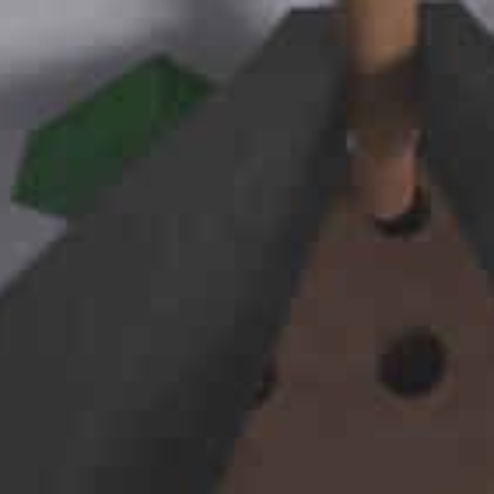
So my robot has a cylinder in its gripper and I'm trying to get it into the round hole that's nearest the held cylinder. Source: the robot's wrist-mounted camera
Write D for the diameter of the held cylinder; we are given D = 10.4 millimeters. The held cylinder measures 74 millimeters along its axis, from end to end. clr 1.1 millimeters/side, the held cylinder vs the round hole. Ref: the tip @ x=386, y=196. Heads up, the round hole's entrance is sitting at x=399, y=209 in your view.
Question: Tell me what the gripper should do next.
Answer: Tilt the cylinder's rear end 5° to the far side, pivoting on its tip. Shift the cylinder 2.5 mm right. Then guide it straight in.
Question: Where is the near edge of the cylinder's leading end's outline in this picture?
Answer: x=386, y=214
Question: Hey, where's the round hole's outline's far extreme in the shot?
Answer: x=398, y=182
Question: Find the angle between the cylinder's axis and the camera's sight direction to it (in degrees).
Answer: 24°
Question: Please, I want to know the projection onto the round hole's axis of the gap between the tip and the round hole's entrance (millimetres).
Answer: 5.3 mm
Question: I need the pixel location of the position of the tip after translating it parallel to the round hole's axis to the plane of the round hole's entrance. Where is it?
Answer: x=387, y=209
